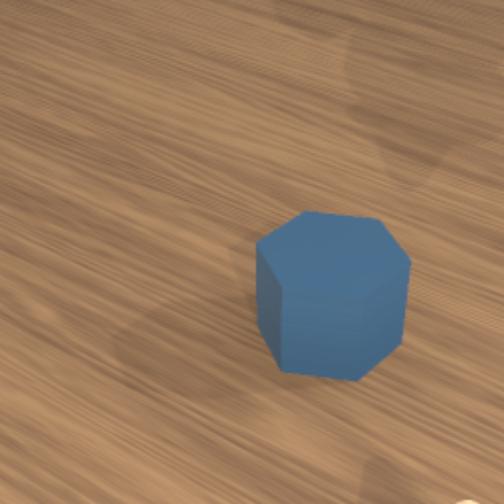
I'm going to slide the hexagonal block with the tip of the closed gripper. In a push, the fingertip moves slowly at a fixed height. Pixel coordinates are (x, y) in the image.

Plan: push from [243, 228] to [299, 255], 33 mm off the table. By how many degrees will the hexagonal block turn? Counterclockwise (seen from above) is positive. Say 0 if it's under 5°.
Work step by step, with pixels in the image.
In the image, it goes mostly right.
The center of mass is at [330, 294]. Projected to the push's height, it's at [332, 272].
The push's line passes through the center of mass.
Pushing right, through the center of mass, slides it with almost no turn.
Answer: 0
